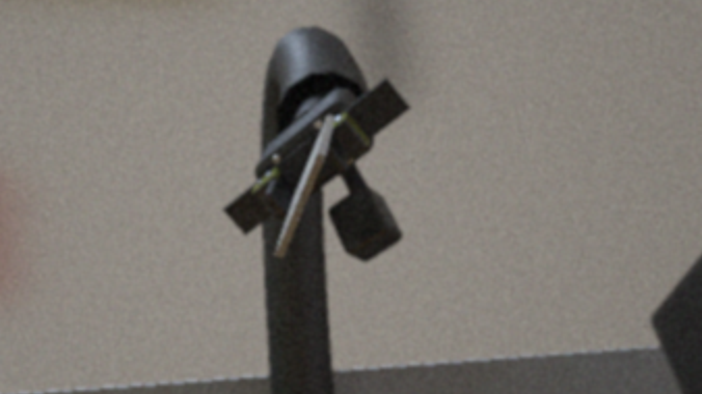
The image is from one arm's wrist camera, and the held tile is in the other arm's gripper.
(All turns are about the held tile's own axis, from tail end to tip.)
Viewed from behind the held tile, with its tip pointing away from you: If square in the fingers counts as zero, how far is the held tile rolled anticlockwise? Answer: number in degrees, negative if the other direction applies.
-29

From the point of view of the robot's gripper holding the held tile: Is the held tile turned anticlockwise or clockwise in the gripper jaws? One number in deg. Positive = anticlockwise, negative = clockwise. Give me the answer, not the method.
-29
